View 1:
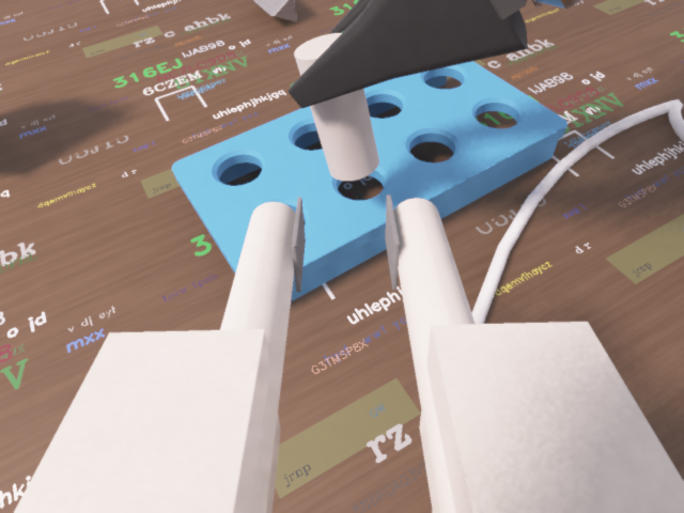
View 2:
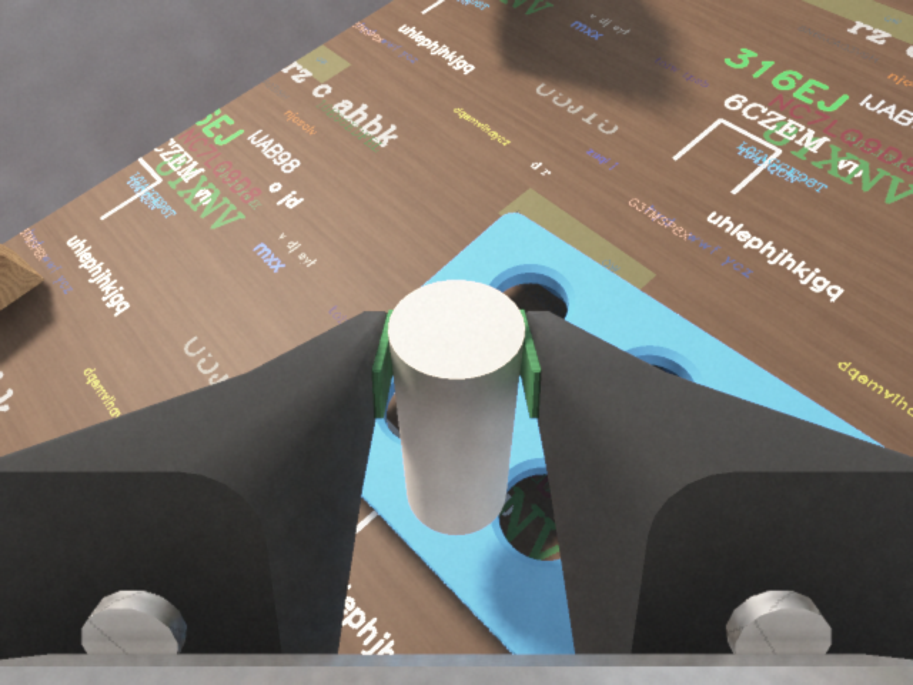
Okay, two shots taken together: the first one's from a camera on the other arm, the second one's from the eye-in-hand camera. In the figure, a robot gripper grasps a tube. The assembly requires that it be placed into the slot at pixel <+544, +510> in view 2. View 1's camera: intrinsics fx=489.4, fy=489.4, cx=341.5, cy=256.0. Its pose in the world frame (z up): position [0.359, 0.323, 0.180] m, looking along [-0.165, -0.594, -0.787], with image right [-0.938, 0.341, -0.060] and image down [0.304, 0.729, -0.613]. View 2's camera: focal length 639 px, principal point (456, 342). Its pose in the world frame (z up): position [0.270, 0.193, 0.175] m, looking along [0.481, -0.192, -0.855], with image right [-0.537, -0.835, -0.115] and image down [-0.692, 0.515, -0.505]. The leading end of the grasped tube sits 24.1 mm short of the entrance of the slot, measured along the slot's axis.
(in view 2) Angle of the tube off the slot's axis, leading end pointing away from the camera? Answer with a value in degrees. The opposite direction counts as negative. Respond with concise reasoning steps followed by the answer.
If it were straight, the tube would be seen about 19° from end-on
It's seen about 29° from end-on
Its top leans 29 - 19 = 10° further from the camera, so its leading end points nearer to the camera
Final answer: -10
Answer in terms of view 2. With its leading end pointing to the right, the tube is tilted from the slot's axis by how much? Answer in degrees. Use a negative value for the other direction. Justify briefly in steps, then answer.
Leading end at (456, 491)
30 mm back along its center line: (456, 402)
If it were straight, that would be at (435, 435)
The difference has a component of 24.9 px to the right
At about 5.98 px/mm, that's 24.9 / 5.98 = 4.2 mm
Its top leans asin(4.2 / 30) = 8° that way, so its leading end points to the left
Final answer: -8
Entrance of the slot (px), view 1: (360, 180)
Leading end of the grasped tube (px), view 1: (354, 167)
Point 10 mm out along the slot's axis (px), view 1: (359, 163)
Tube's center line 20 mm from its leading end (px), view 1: (343, 122)
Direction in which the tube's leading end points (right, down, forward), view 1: [0.23, 0.71, 0.66]
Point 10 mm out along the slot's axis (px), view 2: (544, 497)
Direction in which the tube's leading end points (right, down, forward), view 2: [0.00, 0.67, 0.74]
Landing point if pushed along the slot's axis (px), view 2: (468, 522)
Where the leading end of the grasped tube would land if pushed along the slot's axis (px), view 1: (357, 209)
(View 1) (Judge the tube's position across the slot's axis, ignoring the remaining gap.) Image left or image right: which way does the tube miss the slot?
Image left
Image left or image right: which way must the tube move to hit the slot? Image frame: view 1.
Image right
